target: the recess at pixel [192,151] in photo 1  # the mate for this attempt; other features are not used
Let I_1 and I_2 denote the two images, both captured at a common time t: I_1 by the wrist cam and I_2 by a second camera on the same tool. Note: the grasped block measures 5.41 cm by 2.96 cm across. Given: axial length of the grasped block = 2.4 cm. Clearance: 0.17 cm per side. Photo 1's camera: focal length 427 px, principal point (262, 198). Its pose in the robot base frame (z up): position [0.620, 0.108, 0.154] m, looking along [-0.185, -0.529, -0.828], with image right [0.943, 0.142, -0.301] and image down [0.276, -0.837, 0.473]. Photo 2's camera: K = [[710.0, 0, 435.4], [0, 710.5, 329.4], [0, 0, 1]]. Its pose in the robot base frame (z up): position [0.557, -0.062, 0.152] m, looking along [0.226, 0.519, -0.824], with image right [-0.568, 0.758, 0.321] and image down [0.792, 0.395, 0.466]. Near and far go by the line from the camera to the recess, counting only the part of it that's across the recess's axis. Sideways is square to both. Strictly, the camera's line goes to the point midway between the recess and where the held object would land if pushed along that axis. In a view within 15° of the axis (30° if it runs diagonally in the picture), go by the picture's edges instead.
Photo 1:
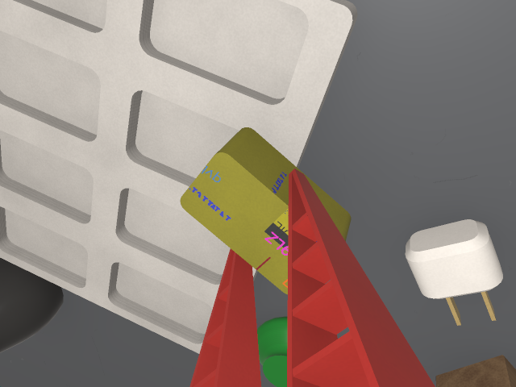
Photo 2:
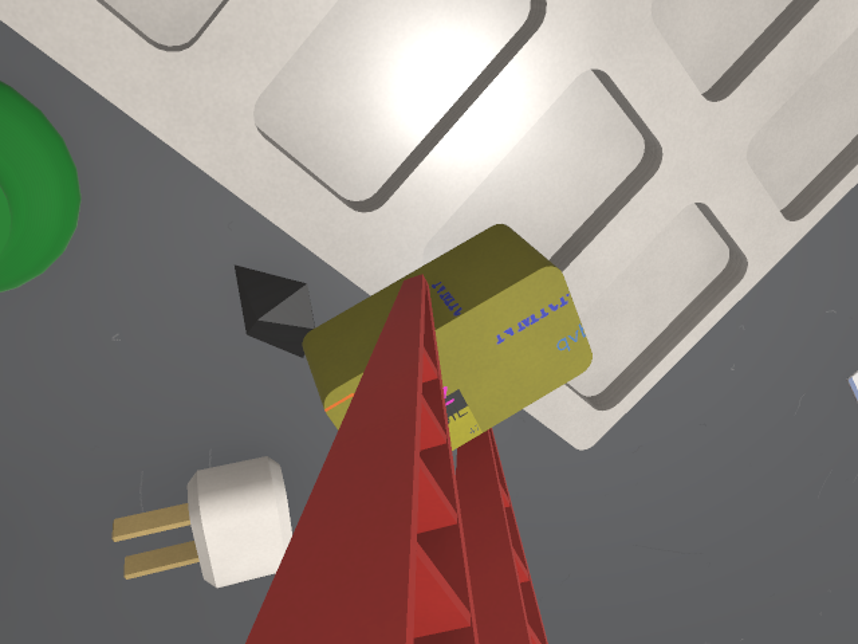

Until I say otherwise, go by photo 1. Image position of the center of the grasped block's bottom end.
(277, 195)

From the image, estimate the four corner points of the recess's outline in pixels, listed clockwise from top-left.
(133, 85), (270, 143), (247, 212), (124, 158)

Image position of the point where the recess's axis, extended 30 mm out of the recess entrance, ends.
(153, 185)

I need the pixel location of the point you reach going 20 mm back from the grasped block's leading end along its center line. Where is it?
(262, 222)

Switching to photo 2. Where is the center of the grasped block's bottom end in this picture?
(428, 326)

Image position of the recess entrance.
(545, 207)

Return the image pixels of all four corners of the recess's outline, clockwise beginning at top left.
(594, 57), (670, 157), (503, 334), (412, 259)

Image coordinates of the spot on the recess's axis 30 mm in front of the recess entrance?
(614, 257)

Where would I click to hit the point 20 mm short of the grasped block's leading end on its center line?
(458, 370)

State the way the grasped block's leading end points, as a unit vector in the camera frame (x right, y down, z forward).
[-0.32, -0.47, 0.82]

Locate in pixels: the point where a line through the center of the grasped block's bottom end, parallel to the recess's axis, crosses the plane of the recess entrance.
(426, 323)

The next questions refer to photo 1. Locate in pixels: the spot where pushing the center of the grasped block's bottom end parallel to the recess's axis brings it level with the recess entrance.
(278, 193)

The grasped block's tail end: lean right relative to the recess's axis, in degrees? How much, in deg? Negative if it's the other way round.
0

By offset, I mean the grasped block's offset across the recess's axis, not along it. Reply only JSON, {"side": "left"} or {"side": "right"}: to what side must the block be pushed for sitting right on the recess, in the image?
{"side": "left"}

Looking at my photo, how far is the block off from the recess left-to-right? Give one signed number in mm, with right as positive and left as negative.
+36.8 mm

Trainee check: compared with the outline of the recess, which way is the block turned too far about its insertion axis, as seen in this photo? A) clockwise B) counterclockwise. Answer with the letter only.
A

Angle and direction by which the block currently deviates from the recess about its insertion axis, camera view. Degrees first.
20° clockwise

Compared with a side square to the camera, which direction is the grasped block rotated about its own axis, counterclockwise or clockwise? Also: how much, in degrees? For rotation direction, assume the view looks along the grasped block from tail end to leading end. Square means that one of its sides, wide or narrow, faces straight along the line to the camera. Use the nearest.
Clockwise, 12°
